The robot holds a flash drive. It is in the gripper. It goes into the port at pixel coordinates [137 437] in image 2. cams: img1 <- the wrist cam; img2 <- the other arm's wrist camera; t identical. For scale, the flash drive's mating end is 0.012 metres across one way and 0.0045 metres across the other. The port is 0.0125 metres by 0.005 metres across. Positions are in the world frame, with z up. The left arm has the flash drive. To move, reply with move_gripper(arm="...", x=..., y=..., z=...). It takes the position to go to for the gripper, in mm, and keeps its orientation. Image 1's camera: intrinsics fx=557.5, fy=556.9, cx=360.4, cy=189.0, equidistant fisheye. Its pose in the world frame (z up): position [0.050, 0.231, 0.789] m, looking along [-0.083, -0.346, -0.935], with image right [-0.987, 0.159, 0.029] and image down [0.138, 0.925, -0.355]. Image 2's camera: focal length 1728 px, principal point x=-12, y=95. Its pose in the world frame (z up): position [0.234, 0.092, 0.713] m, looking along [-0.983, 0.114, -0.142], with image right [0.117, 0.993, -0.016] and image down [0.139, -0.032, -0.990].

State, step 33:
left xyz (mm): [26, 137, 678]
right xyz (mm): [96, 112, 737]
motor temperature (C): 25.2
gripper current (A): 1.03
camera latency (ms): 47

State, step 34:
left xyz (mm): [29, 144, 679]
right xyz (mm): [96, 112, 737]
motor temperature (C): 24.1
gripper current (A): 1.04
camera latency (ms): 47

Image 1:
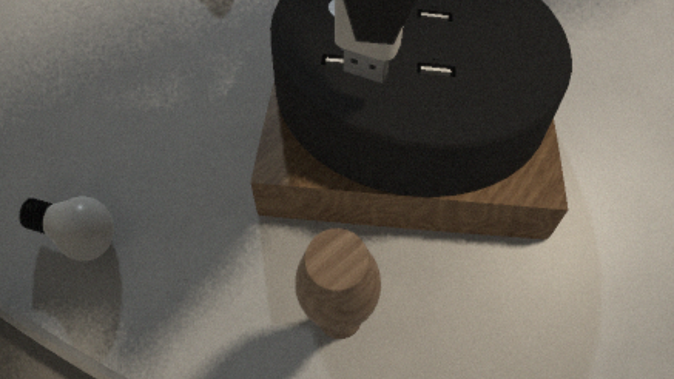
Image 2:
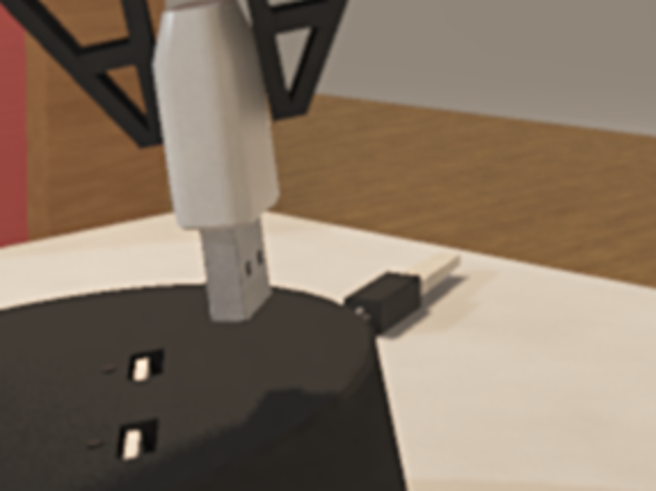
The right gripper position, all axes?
[96, 112, 737]
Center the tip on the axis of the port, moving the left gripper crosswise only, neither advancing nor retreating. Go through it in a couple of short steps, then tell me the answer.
Now at [29, 144, 679]
Move by [4, -17, -3]
x: 29 + 4 = 33
y: 144 - 17 = 127
z: 679 - 3 = 676
So: move_gripper(arm="left", x=33, y=127, z=676)
